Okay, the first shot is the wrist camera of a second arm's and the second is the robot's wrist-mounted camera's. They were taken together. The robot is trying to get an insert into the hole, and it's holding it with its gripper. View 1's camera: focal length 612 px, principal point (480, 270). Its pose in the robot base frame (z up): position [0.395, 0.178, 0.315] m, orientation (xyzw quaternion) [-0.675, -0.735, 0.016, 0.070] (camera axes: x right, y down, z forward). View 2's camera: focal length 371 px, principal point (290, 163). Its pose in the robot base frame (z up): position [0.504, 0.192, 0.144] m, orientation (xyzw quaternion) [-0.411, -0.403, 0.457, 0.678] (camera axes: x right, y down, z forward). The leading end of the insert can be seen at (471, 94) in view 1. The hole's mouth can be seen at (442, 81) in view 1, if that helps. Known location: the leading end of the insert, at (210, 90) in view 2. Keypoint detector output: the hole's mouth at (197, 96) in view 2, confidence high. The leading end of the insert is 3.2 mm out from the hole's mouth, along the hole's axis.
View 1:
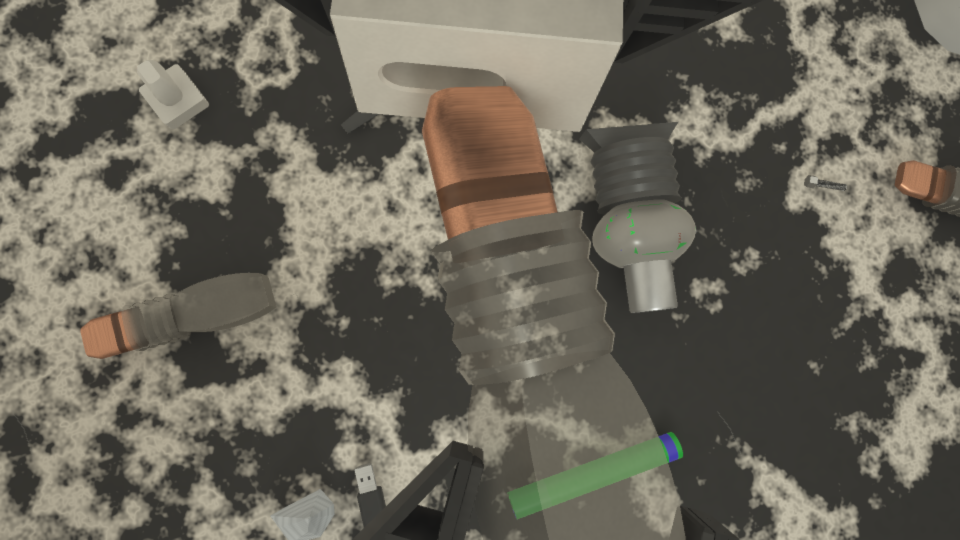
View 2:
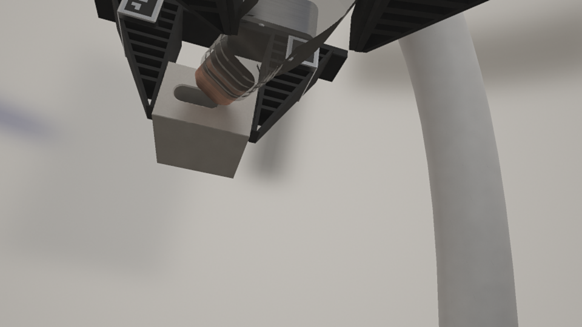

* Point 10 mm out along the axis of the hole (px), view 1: (437, 137)
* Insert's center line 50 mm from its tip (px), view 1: (548, 404)
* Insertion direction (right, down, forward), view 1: [0.07, -0.97, 0.23]
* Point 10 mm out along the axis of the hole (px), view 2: (198, 83)
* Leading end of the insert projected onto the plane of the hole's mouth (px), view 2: (209, 94)
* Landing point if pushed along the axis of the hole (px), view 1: (473, 76)
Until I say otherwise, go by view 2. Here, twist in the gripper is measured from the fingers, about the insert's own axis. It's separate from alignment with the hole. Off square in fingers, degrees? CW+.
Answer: +29°
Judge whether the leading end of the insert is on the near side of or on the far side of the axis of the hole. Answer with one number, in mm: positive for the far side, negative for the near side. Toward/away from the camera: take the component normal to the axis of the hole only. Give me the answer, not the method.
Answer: +1.7
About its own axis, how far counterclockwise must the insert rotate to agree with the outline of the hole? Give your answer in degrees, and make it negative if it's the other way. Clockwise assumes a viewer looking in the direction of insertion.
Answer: +25
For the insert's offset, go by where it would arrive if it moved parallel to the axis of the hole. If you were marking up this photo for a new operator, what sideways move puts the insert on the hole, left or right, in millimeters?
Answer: Left, 5.2 mm
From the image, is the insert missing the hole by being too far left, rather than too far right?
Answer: No
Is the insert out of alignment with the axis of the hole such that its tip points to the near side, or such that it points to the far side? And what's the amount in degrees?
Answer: Far side, 10°
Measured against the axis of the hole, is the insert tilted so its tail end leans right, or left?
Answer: Right
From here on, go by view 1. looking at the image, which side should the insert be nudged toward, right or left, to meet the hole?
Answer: left
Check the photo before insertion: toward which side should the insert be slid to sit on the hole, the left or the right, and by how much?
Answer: The left, 4.9 mm
